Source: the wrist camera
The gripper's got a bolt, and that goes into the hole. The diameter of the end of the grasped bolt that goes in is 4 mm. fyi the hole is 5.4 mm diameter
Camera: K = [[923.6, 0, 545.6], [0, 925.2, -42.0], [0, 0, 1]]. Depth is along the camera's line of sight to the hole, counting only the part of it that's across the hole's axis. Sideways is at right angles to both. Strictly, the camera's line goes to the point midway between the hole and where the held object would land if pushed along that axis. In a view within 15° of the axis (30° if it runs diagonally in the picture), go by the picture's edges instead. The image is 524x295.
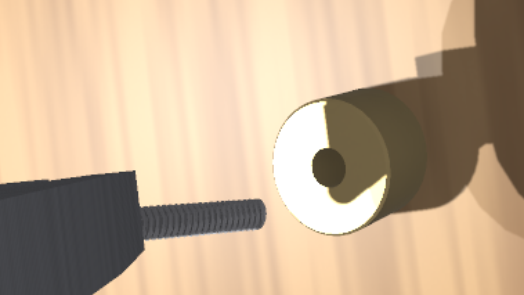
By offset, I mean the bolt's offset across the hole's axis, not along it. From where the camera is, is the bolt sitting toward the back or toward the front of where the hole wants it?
back
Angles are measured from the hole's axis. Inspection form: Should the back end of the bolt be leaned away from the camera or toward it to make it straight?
The back end should be leaned 16° toward the camera.
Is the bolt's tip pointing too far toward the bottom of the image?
Yes
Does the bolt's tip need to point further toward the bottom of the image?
No
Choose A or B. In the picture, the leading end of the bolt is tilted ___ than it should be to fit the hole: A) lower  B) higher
A
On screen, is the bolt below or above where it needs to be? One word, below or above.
below
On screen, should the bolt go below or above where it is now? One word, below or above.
above
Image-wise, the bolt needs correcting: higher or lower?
Higher
